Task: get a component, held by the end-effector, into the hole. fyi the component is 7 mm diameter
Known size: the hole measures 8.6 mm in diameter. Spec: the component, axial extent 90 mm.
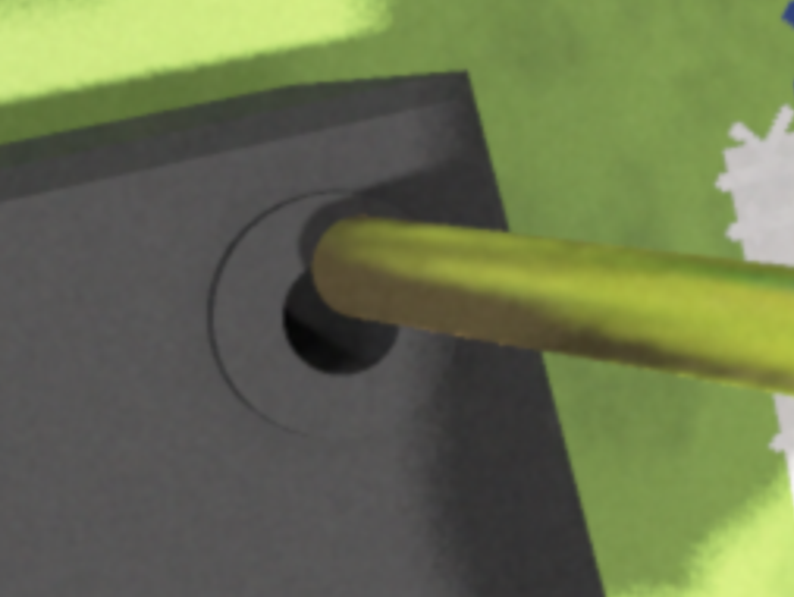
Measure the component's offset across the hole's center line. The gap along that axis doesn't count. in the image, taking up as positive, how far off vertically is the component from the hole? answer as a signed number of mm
+3.7 mm

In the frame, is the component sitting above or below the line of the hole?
Above

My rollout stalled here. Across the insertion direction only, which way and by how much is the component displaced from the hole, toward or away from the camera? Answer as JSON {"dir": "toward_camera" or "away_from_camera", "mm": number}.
{"dir": "toward_camera", "mm": 1.8}

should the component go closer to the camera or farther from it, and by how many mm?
farther from the camera, 1.8 mm

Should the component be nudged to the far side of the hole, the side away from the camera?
Yes

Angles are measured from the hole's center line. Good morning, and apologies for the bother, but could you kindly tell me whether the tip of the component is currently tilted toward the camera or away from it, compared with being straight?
Toward

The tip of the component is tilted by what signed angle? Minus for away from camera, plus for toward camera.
+7°

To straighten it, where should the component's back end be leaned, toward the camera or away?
It should be leaned toward the camera.
